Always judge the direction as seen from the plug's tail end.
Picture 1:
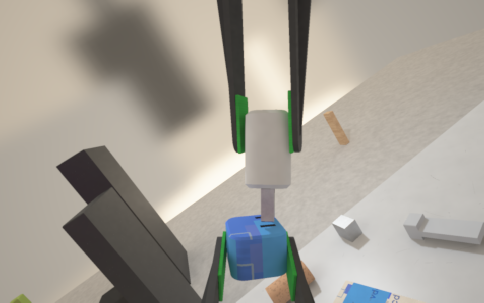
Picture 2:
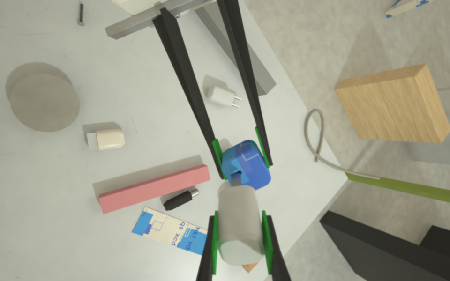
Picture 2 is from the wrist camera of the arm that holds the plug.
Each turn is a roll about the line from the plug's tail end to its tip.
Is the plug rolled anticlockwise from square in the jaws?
yes
